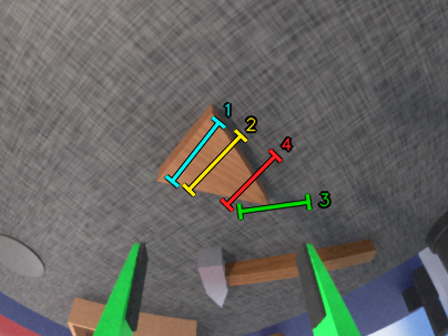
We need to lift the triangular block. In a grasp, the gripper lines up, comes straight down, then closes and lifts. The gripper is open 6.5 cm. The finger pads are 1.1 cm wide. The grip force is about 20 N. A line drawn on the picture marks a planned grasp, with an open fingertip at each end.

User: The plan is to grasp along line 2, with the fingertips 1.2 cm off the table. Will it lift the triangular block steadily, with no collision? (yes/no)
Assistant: yes
